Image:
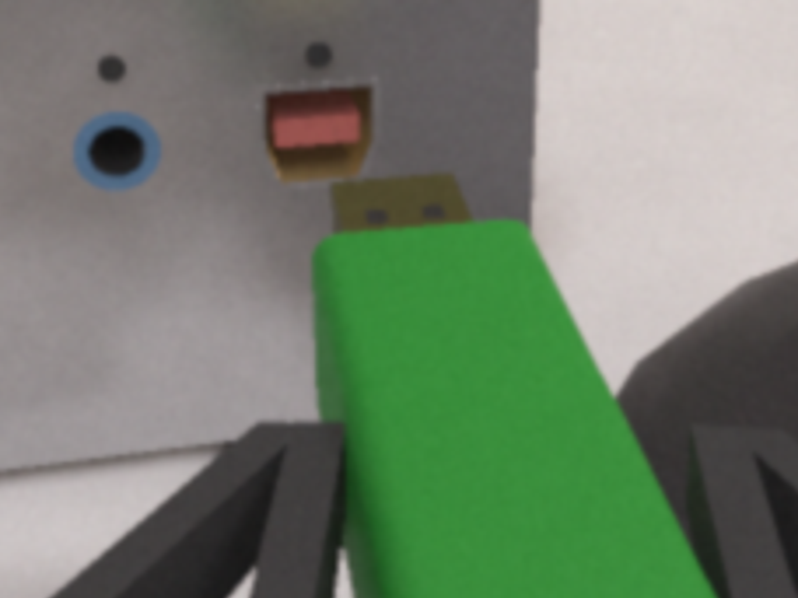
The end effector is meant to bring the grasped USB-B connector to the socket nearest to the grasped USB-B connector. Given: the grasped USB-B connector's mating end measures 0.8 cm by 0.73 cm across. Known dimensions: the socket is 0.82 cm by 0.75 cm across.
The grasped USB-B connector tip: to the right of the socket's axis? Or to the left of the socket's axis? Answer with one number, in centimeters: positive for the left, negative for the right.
-0.22
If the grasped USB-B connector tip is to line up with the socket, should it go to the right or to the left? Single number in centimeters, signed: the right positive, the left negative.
-0.22
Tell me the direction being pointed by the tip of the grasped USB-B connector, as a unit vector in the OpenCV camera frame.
[-0.20, -0.36, 0.91]
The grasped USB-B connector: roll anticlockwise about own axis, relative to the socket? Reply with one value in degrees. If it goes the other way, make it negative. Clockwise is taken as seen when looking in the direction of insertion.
0.9
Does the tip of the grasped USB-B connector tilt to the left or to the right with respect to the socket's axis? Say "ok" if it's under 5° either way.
ok
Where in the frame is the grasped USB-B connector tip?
(392, 225)
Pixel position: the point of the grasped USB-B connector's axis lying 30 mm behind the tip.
(483, 505)
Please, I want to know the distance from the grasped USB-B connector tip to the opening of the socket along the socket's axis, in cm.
1.66 cm
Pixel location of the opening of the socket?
(319, 134)
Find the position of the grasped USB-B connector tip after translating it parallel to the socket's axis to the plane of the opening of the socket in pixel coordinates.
(347, 127)
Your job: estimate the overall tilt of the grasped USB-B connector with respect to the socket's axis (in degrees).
3.2°
